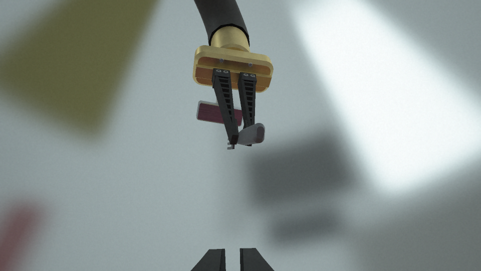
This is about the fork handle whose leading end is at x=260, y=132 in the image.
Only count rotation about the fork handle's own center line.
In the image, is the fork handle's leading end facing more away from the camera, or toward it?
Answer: toward
